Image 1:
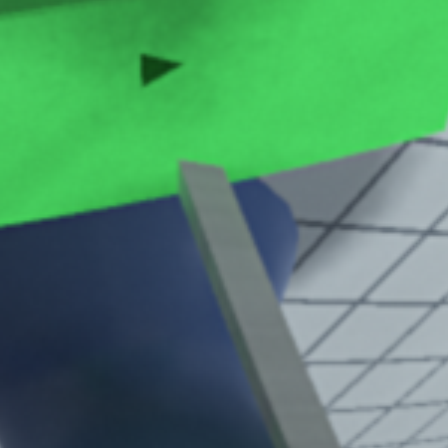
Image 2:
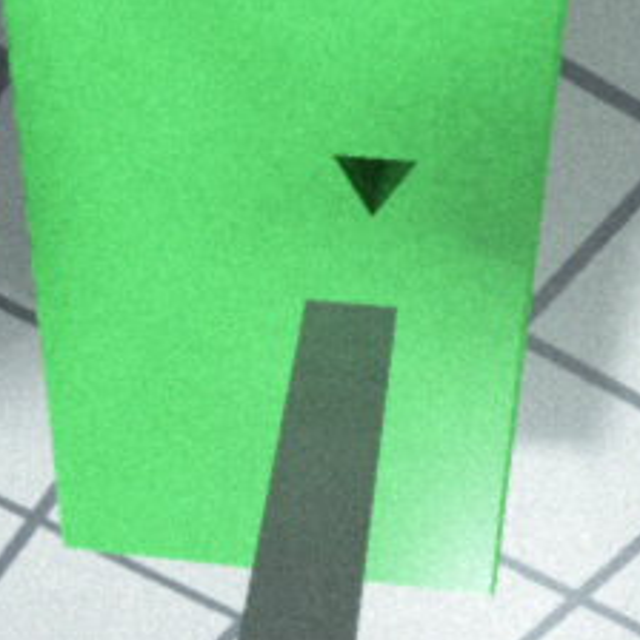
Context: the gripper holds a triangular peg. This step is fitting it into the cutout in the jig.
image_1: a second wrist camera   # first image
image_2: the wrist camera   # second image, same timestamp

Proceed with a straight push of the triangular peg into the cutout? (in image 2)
Yes. It's lined up and straight, so guide it straight in.
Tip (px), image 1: (193,172)
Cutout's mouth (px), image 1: (155,68)
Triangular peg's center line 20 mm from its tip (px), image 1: (238,291)
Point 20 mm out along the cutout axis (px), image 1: (191,170)
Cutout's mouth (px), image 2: (374,178)
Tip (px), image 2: (350,323)
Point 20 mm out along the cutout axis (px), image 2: (351,319)
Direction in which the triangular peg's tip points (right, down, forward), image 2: [0.15, -0.58, 0.80]
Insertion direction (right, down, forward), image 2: [0.15, -0.58, 0.80]
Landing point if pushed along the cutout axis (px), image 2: (374,178)
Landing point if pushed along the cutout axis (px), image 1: (155,68)
